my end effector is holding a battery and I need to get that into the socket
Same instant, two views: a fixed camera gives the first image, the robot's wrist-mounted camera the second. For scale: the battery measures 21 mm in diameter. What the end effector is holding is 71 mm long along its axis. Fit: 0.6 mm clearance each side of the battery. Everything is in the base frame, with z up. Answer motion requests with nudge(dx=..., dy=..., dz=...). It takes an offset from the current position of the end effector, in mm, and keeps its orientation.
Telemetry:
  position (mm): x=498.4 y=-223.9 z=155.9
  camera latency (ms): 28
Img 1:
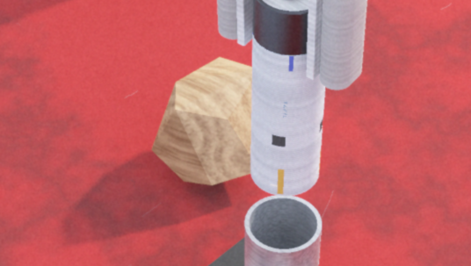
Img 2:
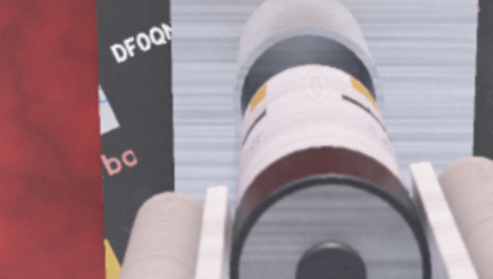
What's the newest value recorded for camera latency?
28 ms
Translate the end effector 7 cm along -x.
nudge(dx=-70.0, dy=0.0, dz=0.0)
